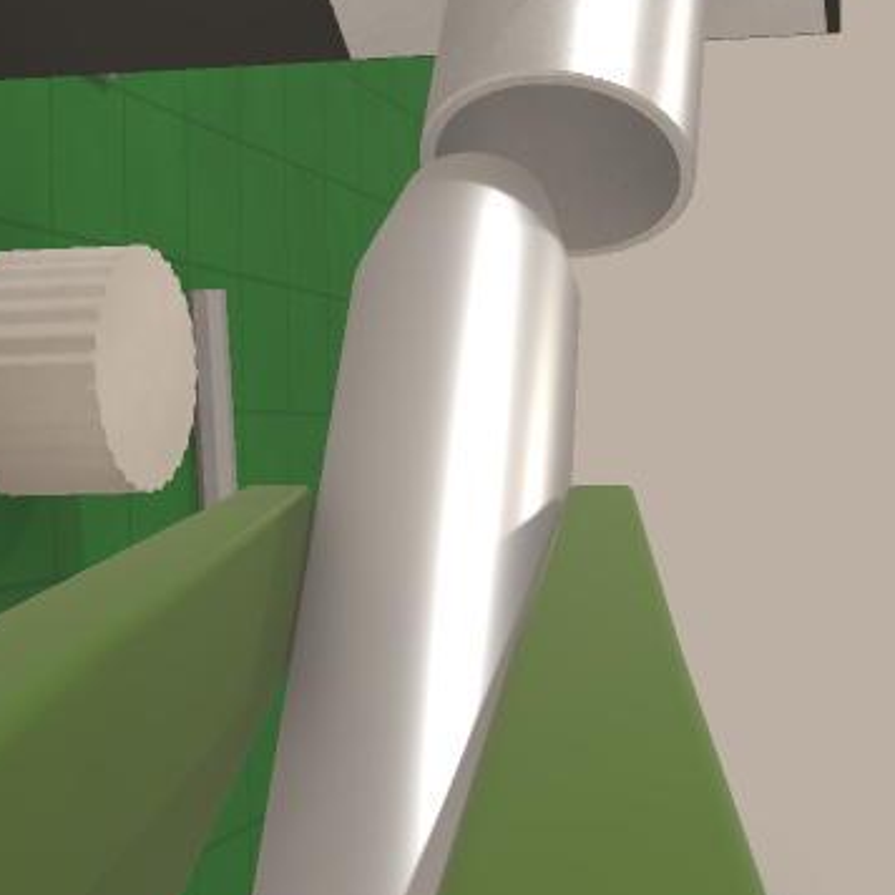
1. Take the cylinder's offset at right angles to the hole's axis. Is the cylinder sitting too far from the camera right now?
Yes
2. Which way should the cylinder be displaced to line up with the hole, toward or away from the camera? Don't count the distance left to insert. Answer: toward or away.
toward
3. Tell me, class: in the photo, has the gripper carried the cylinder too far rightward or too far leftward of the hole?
It has carried it too far leftward.
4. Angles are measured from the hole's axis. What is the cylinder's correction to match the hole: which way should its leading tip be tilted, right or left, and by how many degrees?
Right, 2 degrees
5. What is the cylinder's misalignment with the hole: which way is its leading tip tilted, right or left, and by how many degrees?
Left, 2 degrees
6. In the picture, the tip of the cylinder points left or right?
left
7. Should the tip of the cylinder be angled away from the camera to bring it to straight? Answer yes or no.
no
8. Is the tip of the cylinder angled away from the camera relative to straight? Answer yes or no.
yes
